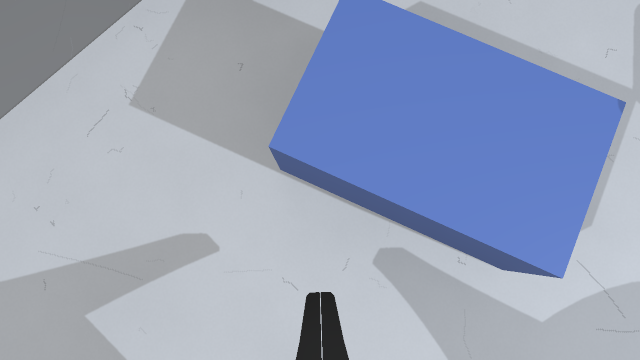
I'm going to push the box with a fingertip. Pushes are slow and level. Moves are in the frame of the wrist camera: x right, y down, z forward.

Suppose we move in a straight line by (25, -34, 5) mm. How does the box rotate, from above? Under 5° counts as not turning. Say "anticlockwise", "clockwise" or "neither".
neither

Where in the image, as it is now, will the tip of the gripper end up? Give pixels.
(411, 168)

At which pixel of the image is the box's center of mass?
(431, 140)

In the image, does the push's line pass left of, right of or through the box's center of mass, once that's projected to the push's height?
Through it

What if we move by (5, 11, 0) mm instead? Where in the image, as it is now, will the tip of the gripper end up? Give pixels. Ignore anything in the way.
(340, 339)
